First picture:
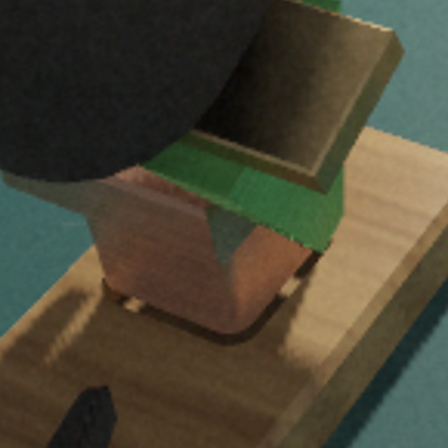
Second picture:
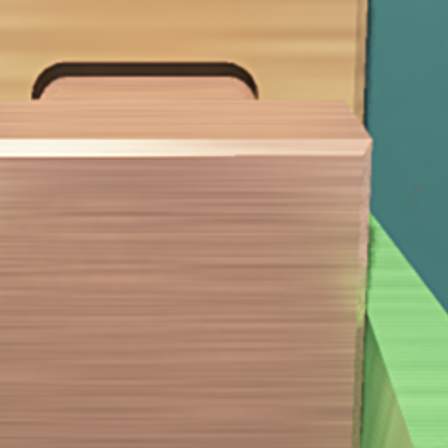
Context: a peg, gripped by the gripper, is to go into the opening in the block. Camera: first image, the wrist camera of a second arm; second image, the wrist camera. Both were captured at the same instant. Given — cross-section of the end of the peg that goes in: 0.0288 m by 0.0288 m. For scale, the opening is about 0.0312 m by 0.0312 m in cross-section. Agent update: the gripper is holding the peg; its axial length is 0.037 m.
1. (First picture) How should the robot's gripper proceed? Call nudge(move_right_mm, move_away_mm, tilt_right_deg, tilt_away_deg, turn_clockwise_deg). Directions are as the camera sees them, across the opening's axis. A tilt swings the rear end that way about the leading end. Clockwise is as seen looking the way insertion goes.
nudge(-0.1, 0.5, 0, 0, 0)
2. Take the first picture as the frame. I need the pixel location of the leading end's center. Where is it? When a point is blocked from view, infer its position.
[218, 256]
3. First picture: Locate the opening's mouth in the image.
[218, 260]
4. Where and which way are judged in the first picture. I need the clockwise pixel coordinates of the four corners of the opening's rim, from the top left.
[198, 177], [343, 230], [240, 354], [87, 292]
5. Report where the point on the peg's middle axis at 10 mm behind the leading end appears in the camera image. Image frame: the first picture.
[207, 215]
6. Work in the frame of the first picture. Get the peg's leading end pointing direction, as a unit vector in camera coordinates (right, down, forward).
[0.01, 0.71, 0.70]
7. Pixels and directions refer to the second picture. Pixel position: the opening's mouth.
[145, 170]
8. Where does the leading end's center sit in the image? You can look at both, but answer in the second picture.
[148, 176]
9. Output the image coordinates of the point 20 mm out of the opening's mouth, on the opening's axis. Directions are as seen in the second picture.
[138, 246]
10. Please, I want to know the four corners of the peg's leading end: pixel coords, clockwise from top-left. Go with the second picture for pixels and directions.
[45, 80], [249, 80], [247, 269], [50, 270]
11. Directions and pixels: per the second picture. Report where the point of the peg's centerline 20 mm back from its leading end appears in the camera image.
[142, 257]
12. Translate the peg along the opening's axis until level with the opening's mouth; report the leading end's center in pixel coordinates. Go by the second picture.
[148, 172]
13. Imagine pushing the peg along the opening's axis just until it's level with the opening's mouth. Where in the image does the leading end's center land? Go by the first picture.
[219, 262]
